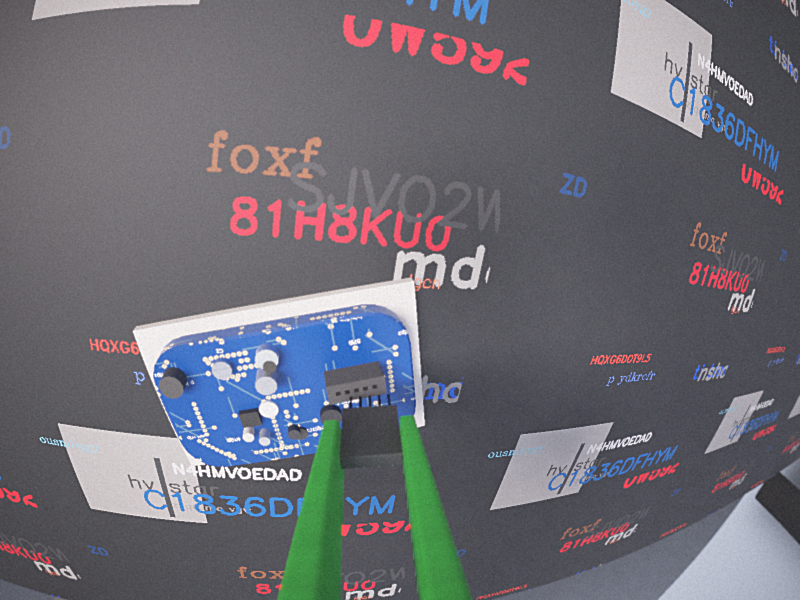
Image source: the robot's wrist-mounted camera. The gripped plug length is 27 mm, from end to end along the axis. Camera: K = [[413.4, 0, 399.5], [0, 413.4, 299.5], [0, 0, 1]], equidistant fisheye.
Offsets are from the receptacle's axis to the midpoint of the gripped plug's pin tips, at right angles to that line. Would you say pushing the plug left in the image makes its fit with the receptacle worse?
No
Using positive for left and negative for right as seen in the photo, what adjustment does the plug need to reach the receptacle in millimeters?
+3 mm
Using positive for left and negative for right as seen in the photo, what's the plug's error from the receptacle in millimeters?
-3 mm
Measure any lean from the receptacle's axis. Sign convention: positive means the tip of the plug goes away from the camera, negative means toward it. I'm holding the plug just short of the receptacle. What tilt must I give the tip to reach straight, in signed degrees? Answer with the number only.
-5
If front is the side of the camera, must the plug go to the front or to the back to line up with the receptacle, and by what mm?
To the front, 2 mm.
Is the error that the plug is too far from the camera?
Yes
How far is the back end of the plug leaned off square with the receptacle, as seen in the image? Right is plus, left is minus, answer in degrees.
-8°
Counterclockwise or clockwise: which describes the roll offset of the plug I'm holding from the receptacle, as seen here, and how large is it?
Clockwise, 3°.
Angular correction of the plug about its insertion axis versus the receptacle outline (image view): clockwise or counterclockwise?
counterclockwise
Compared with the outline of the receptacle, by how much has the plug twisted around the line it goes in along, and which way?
Clockwise, 3°.
